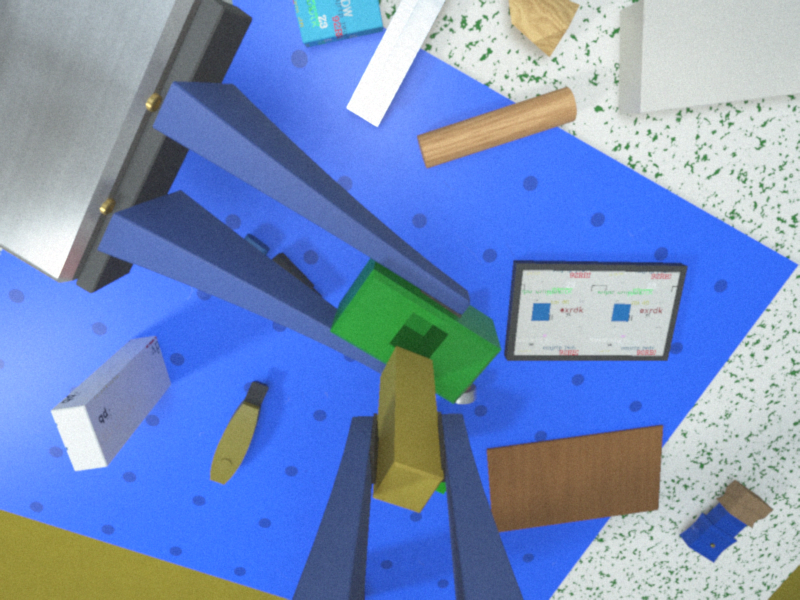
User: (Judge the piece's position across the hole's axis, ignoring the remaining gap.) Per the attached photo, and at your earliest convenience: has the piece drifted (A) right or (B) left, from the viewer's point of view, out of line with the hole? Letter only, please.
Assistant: B
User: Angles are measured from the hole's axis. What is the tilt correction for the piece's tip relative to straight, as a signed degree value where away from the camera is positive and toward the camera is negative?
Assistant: +2°
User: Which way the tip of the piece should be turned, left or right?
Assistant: It should be turned to the right.
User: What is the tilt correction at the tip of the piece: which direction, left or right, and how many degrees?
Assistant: Right, 2°
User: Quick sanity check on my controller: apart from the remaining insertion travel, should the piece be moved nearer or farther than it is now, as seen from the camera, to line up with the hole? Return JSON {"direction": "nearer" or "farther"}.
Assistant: {"direction": "nearer"}
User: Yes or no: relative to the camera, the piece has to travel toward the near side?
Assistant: Yes
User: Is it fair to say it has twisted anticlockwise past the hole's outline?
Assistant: Yes
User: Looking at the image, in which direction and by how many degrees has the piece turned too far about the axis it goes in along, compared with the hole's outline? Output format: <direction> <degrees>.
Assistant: counterclockwise 9
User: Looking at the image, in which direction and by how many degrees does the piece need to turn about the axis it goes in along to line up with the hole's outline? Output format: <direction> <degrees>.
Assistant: clockwise 9
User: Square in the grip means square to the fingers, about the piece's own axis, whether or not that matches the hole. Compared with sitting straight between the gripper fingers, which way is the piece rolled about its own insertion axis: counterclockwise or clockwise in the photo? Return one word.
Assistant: clockwise
